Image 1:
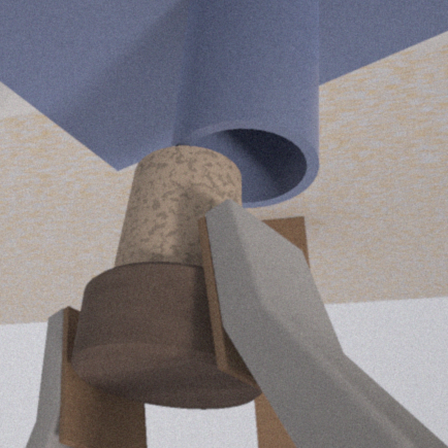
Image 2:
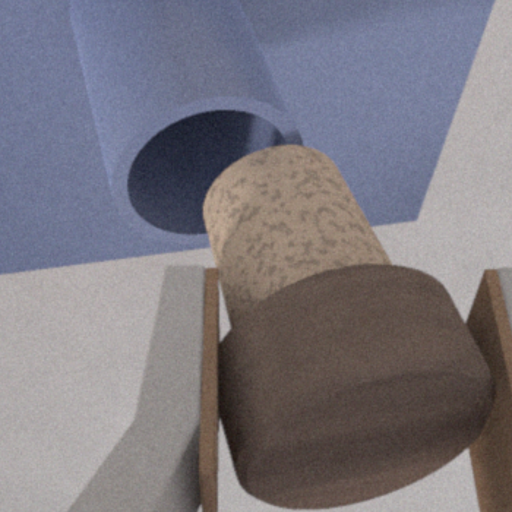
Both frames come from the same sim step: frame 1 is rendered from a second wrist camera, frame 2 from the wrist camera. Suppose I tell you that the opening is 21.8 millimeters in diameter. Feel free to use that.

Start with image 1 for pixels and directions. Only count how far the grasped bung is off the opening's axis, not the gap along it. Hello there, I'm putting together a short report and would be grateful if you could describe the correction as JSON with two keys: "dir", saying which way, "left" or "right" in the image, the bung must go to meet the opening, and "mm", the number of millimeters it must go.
{"dir": "right", "mm": 9}
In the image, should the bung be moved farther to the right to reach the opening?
Yes
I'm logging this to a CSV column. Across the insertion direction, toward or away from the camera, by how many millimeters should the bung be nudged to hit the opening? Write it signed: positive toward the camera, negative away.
2
